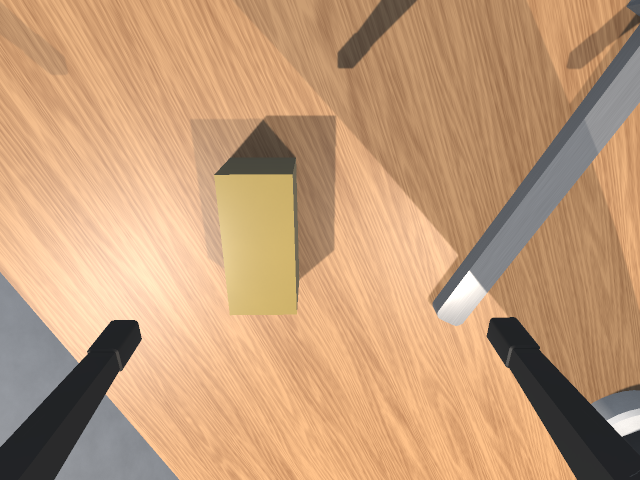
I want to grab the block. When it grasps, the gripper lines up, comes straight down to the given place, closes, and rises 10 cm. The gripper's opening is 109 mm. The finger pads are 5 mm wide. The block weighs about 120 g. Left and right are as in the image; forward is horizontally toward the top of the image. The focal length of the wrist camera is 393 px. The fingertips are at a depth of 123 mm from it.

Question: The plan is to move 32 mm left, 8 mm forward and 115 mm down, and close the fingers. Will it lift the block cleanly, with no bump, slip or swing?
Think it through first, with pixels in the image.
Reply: Open fingertips: [163, 196] and [353, 195]
Their height above the table: 17 mm
Way in: clear.
The fingers overlap it by 24 mm from their tips.
Width at the pads: 38 mm
Once gripped, the pads press on it head-on.
Weight: about 120 g
Center of mass: [263, 235], 23 mm horizontally from the middle of where it's gripped
The pads can hold that.
Answer: Yes
